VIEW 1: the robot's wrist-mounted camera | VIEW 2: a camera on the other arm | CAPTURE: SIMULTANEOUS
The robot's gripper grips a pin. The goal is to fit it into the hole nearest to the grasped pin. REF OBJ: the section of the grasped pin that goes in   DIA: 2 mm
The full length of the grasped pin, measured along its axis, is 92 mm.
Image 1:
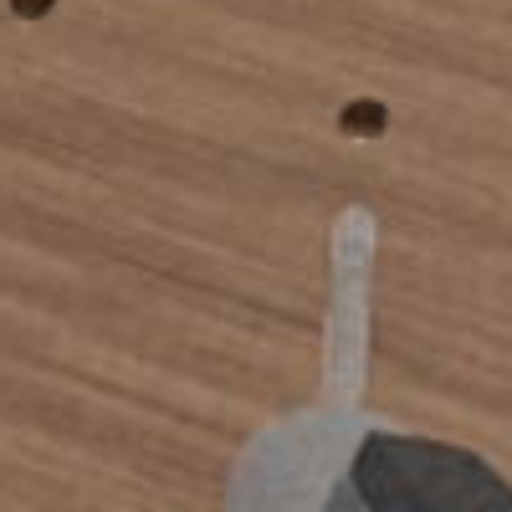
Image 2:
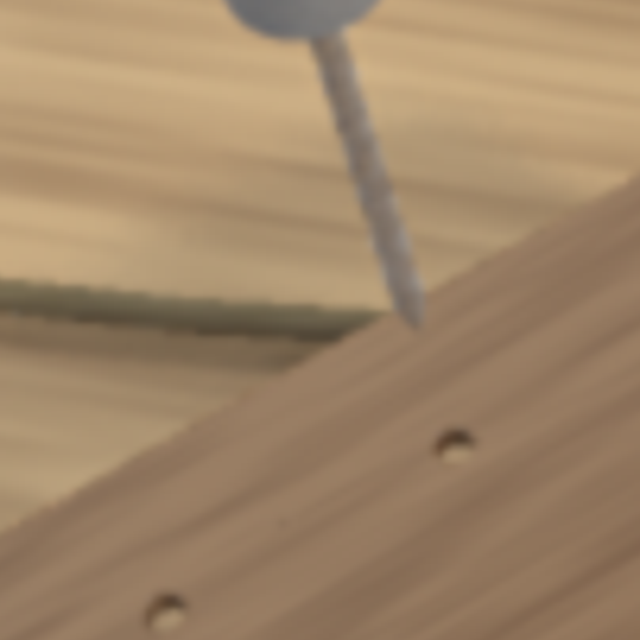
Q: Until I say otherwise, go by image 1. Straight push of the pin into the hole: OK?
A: Yes. It's lined up and straight, so push it straight in.
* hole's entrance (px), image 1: (364, 120)
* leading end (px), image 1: (356, 205)
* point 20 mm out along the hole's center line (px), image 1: (352, 252)
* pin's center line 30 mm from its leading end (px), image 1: (335, 443)
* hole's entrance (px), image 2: (453, 445)
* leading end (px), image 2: (418, 330)
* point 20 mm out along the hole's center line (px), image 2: (398, 269)
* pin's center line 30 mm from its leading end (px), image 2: (324, 31)
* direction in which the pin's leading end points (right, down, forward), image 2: [0.05, 0.53, 0.84]
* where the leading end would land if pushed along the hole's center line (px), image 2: (454, 445)
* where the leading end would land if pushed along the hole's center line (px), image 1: (364, 120)
